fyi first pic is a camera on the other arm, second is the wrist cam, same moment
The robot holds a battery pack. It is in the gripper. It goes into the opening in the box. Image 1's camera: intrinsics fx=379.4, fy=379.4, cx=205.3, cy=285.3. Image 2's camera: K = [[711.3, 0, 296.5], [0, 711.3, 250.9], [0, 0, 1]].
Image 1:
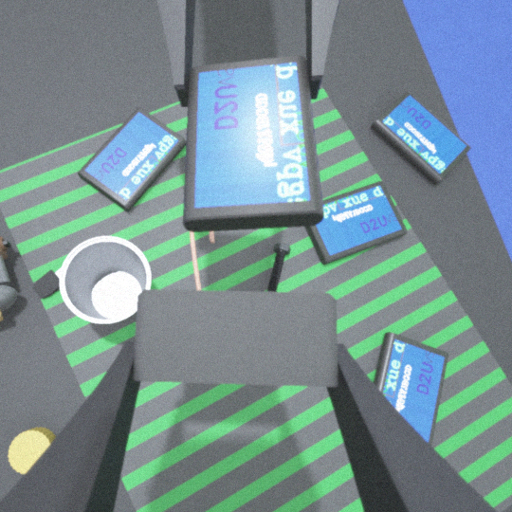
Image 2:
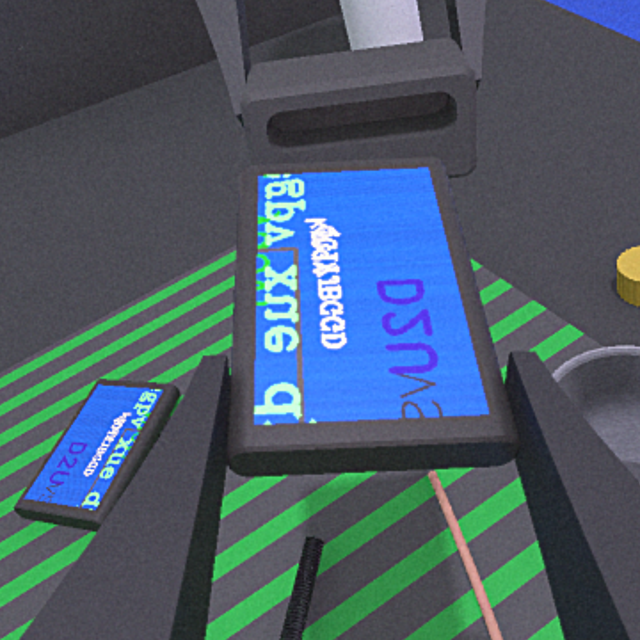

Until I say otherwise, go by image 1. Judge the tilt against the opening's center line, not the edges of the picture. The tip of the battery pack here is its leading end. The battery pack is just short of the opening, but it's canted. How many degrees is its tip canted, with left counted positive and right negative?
-1.8°

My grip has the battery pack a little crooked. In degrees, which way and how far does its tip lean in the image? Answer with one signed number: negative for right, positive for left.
-1.8°

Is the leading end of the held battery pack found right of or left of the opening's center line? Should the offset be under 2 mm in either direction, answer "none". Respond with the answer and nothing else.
right

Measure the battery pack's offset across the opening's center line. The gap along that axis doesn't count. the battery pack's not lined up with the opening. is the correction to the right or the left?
to the left

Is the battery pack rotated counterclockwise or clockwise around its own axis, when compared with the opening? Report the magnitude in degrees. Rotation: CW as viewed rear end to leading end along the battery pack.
5.9° clockwise

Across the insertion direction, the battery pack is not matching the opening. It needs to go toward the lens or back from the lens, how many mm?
Toward the lens, 3 mm.

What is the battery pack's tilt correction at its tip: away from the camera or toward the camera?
The tip needs 14.5° away from the camera.

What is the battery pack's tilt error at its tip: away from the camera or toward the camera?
The tip is off by 14.5° toward the camera.
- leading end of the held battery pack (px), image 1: (252, 223)
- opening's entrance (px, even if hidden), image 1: (233, 294)
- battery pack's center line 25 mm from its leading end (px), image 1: (250, 168)
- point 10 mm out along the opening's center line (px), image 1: (234, 266)
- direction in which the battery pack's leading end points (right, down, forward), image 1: [-0.02, 0.93, -0.37]
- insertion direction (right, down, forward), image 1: [-0.02, 0.99, -0.12]
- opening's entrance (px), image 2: (360, 123)
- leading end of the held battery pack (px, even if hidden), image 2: (341, 175)
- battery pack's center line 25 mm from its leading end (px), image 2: (349, 244)
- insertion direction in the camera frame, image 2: [0.03, -0.52, 0.85]
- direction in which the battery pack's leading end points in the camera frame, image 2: [-0.03, -0.71, 0.70]
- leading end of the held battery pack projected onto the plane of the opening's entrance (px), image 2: (339, 135)
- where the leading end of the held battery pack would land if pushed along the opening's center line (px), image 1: (251, 295)

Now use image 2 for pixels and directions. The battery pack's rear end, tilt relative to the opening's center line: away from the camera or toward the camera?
away

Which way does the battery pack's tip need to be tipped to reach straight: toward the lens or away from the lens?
Away from the lens, by 14.6°.

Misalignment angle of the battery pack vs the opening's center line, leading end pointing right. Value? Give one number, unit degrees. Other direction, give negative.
-1.1
